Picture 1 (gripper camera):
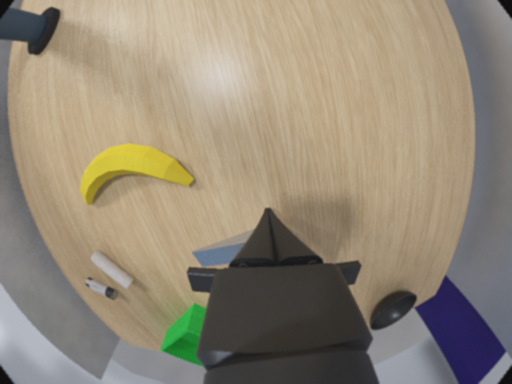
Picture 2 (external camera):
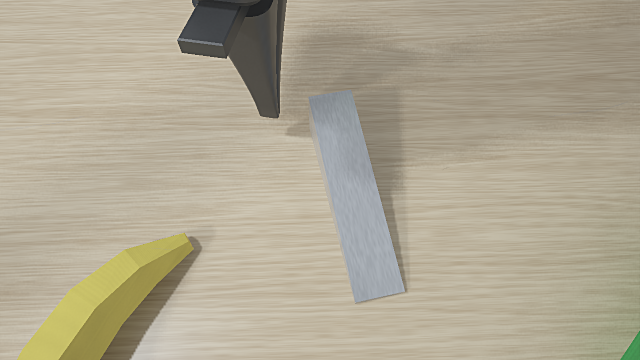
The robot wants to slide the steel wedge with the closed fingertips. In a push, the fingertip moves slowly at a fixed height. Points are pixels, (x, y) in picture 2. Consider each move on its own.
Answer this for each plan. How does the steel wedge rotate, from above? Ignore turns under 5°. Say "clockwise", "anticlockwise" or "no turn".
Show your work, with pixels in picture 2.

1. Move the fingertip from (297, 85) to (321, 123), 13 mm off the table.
Center of mass: (345, 169)
Looking along the push, its line passes 2 mm left of the center of mass.
That leaves almost no lever to turn it.
Answer: no turn

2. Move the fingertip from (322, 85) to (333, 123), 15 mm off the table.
Center of mass: (345, 169)
The line of the push goes through the center of mass.
That leaves almost no lever to turn it.
Answer: no turn

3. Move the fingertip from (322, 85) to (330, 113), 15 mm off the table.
Center of mass: (345, 169)
The line of the push goes through the center of mass.
That leaves almost no lever to turn it.
Answer: no turn
